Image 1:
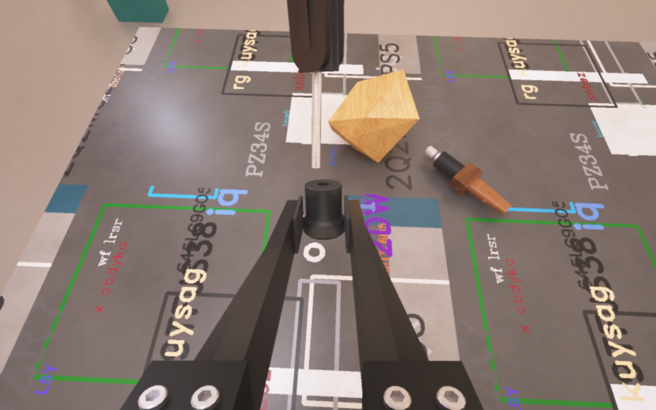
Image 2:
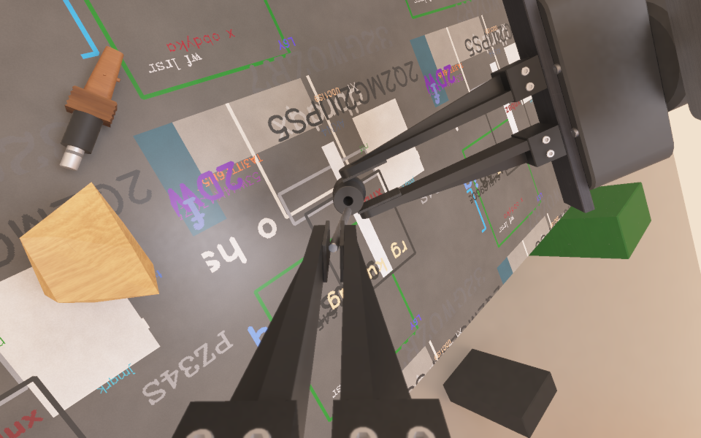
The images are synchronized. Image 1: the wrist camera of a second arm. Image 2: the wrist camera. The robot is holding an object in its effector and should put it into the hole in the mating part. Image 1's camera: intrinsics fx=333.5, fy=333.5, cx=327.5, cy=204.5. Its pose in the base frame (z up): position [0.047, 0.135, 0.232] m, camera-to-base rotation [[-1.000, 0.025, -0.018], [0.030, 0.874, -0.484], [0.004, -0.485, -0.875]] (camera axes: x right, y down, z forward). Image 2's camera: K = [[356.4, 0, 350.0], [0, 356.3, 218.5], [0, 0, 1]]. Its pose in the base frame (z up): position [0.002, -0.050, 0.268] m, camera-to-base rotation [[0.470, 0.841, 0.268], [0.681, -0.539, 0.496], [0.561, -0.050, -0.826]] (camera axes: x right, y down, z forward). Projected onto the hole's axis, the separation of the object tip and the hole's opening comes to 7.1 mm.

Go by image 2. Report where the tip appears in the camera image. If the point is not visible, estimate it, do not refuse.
[347, 210]
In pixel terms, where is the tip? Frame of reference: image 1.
[315, 168]
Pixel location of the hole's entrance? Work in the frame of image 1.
[323, 184]
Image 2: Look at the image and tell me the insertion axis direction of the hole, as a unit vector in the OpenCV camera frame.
[0.03, -0.32, 0.95]
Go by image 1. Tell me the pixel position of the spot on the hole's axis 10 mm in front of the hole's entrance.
[322, 162]
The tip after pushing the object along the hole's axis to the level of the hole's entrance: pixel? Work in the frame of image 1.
[316, 183]
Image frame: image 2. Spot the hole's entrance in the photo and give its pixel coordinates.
[348, 201]
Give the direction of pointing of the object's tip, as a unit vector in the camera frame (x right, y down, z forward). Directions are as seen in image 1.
[-0.02, 0.96, 0.27]
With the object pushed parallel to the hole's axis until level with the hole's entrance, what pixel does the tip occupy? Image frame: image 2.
[348, 207]
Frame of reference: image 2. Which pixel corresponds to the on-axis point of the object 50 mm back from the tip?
[333, 246]
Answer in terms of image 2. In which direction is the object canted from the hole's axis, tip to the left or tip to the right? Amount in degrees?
right, 5 degrees
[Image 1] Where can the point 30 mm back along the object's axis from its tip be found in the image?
[316, 98]
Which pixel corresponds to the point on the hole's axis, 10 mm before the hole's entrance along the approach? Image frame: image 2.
[347, 206]
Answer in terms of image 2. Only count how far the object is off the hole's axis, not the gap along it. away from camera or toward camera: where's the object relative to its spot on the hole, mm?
away from camera, 4 mm
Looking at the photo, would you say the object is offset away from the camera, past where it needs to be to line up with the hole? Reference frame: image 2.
Yes
